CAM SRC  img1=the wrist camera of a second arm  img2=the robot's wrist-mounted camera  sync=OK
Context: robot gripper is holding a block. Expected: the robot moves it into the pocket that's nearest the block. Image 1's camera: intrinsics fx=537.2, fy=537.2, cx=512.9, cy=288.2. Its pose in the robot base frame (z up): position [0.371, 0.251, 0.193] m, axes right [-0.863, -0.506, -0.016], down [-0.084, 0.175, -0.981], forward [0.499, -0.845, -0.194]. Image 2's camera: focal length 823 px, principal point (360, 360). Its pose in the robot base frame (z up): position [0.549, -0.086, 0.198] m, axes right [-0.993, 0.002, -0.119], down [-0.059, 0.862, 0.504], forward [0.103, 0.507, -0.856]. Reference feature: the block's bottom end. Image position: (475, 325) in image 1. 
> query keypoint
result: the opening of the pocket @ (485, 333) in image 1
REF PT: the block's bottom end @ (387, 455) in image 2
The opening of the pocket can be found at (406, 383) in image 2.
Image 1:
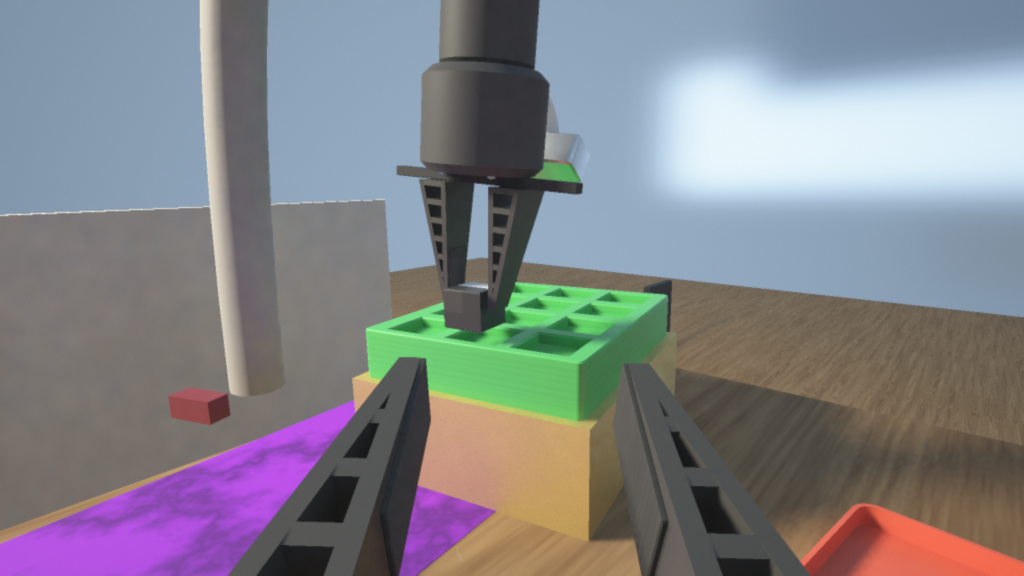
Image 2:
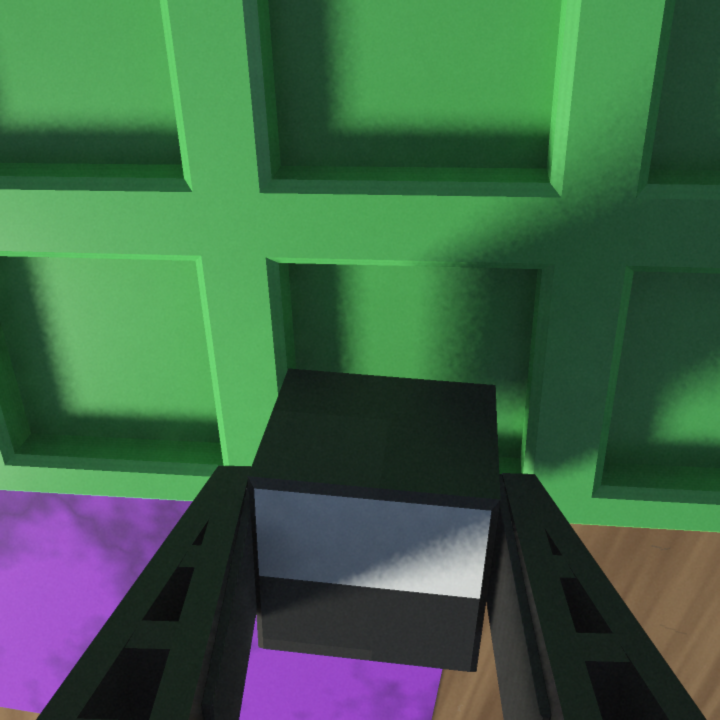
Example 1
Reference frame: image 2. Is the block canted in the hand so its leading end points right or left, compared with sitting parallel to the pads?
Right
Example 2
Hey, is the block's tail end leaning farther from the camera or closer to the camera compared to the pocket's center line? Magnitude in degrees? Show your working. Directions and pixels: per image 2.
If it were straight, the block would be seen about 37° from end-on
It's seen about 37° from end-on
Its tail end leans 37 - 37 = 0°
=> 0°
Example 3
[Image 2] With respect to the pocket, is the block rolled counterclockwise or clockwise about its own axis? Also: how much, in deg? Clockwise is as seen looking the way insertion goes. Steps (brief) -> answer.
Across its leading end, its midline runs from (297, 447) to (478, 463)
Matched to the pocket, that would run from (298, 451) to (479, 460)
So it's rolled about 3° clockwise
=> Clockwise, 3°
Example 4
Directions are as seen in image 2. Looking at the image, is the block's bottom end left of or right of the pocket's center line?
Left
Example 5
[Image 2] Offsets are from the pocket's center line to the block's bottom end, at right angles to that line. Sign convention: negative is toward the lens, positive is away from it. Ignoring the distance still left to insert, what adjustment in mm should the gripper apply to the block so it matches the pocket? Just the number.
-8.0
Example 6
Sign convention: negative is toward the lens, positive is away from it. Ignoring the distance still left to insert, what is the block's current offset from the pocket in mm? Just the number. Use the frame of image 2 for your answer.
8.0
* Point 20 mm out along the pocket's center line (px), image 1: (484, 303)
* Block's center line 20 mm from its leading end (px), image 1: (474, 294)
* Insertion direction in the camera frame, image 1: [0.02, 0.98, 0.19]
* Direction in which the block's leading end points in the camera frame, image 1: [0.02, 0.98, 0.19]
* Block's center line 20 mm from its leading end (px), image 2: (372, 557)
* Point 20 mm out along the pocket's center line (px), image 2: (395, 470)
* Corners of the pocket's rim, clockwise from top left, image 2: (276, 266), (542, 273), (522, 486), (293, 474)
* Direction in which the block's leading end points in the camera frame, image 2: [0.12, -0.50, 0.86]
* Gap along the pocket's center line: 6.9 mm
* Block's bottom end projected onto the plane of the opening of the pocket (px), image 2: (391, 427)
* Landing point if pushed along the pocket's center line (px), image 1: (475, 336)
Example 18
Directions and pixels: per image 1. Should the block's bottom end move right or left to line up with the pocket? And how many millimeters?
Right, 6.1 mm
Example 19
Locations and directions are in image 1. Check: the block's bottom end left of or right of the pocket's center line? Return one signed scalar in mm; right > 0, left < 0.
-6.1
